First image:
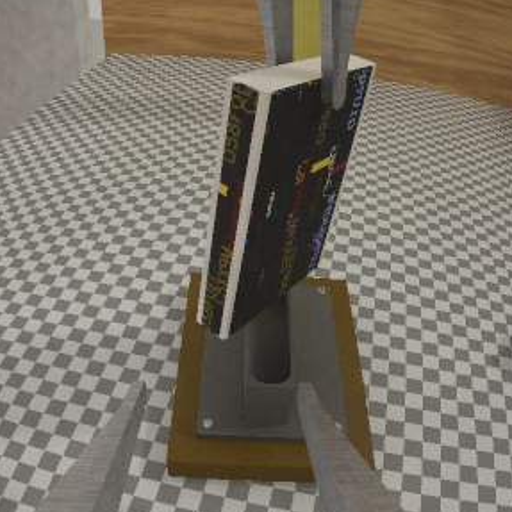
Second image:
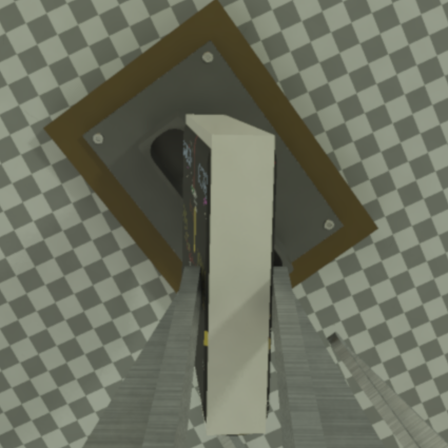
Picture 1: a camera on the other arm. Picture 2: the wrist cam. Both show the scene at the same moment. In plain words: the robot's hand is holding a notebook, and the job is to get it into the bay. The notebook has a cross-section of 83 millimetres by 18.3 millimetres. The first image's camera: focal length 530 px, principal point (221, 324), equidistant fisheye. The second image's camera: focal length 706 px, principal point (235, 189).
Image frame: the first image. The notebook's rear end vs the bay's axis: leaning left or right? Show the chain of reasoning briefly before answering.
Leading end at (263, 290)
50 mm back along its center line: (282, 204)
If it were straight, that would be at (271, 205)
The difference has a component of 11.5 px right
At about 2.31 px/mm, that's 11.5 / 2.31 = 5.0 mm
Its rear end leans asin(5.0 / 50) = 6° that way, so its leading end points left
=> right
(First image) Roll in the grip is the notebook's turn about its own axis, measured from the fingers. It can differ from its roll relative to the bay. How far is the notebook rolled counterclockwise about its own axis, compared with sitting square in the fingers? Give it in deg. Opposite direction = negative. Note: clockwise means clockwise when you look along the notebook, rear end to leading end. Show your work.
Across its leading end, its midline runs from (251, 282) to (277, 298)
Square in the fingers, that would run from (250, 282) to (277, 298)
So it's rolled about 1° clockwise
=> -1
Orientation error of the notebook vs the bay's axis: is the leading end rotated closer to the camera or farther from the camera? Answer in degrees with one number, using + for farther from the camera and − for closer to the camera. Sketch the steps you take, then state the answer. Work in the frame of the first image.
If it were straight, the notebook would be seen about 48° from end-on
It's seen about 50° from end-on
Its rear end leans 50 - 48 = 2° farther from the camera, so its leading end points closer to the camera
=> -2
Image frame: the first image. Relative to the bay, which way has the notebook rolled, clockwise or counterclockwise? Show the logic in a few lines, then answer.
Across its leading end, its midline runs from (251, 282) to (277, 298)
Matched to the bay, that would run from (247, 288) to (280, 292)
So it's rolled about 38° clockwise
=> clockwise
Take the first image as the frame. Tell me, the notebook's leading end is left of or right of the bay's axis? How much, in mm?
4.3 mm left
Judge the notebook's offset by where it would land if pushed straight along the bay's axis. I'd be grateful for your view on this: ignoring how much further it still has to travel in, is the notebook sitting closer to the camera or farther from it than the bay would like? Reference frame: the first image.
farther
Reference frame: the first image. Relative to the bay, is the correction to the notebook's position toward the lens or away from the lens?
Toward the lens
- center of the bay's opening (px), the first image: (269, 317)
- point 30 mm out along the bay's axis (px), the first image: (274, 272)
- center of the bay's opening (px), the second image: (218, 209)
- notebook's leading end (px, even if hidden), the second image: (204, 213)
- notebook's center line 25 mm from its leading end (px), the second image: (209, 225)
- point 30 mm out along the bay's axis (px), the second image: (220, 229)
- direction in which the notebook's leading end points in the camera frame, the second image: [-0.13, -0.15, 0.98]
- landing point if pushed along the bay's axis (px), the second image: (203, 205)
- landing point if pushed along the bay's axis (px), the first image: (262, 309)
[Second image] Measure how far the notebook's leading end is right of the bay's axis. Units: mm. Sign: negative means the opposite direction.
-6.3
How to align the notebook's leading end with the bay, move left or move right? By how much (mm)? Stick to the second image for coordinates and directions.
6.3 mm right
